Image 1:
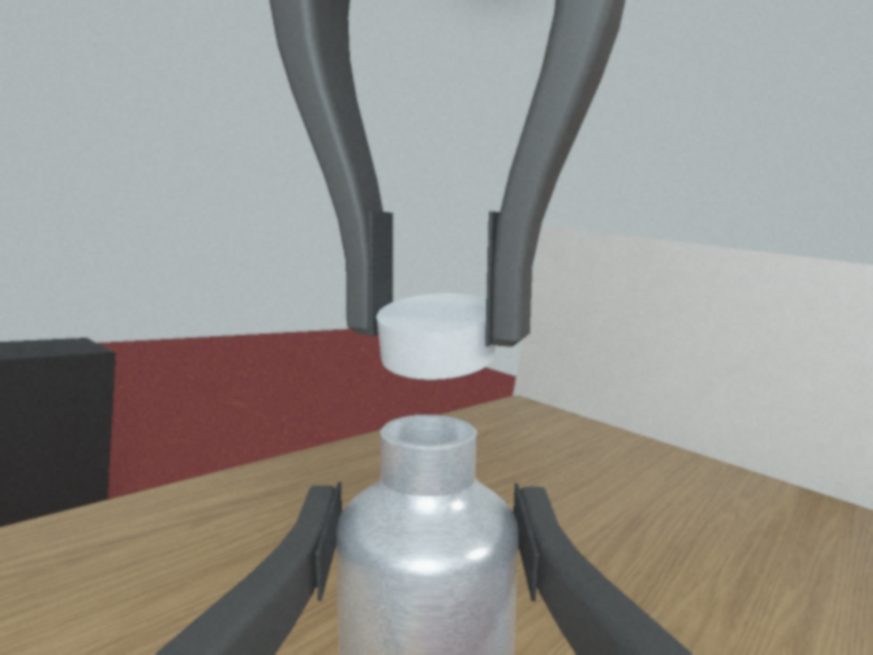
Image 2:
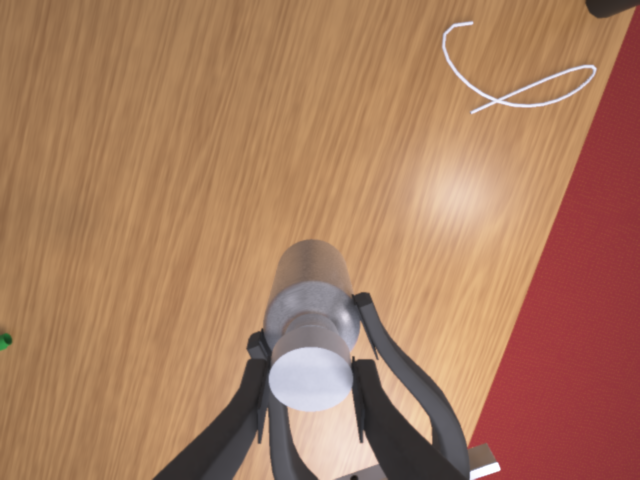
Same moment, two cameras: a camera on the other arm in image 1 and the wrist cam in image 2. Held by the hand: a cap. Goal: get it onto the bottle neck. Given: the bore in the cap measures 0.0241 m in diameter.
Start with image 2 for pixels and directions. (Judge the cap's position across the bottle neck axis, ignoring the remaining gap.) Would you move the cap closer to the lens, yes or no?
No
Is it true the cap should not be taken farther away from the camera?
No
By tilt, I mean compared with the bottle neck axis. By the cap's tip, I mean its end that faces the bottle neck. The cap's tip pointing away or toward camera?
toward
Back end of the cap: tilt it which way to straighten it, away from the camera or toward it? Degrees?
Toward the camera, 11.9°
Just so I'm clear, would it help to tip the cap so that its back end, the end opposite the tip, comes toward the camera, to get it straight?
Yes
